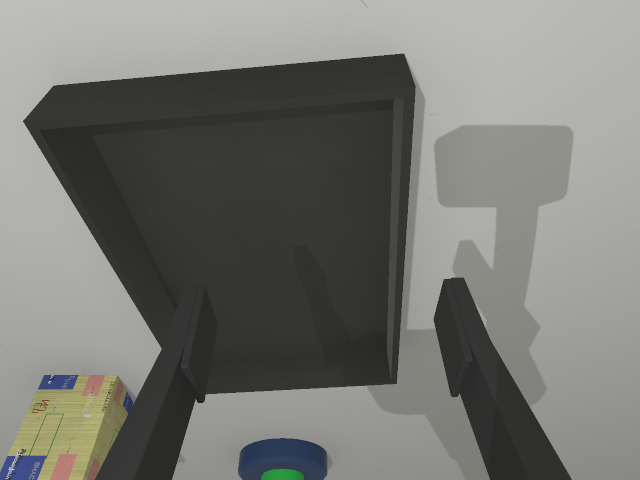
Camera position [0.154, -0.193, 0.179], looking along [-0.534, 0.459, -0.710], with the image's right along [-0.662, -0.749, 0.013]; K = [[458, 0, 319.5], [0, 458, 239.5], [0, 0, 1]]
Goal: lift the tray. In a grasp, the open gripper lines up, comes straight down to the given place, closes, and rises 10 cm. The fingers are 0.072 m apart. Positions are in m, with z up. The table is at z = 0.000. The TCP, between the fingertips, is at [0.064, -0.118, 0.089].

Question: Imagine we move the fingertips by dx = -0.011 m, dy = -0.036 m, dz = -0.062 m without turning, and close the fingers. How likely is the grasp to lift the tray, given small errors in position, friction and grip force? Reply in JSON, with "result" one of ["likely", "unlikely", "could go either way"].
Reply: {"result": "could go either way"}
